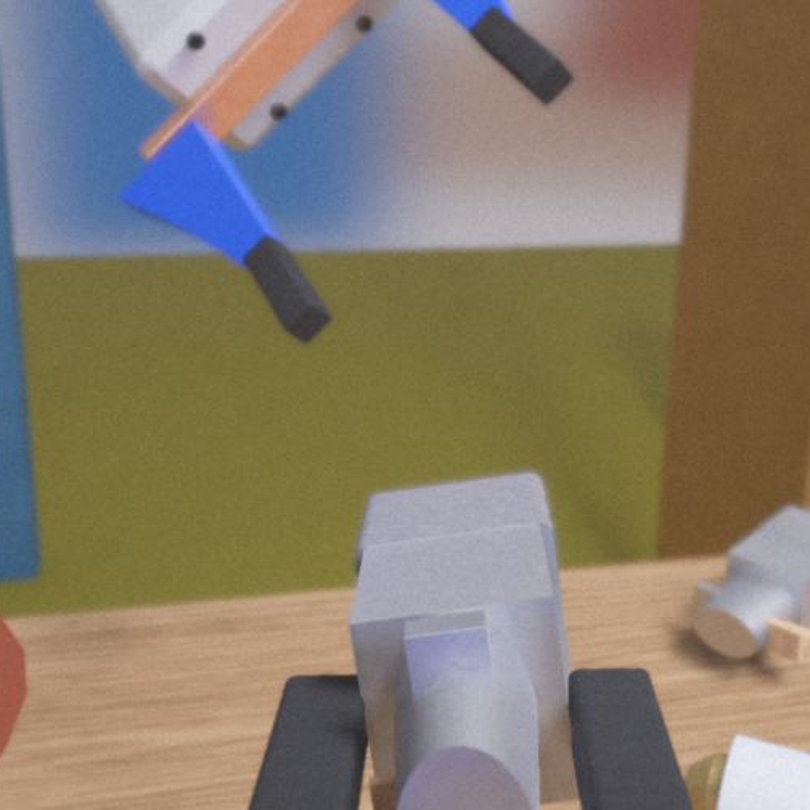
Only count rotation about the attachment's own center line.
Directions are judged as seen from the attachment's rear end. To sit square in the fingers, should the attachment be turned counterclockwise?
no
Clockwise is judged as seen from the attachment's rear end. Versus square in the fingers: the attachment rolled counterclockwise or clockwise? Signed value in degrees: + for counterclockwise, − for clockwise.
7
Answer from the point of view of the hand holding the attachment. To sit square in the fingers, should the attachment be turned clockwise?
yes
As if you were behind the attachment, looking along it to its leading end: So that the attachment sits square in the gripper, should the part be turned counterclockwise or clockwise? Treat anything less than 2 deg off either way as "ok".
clockwise
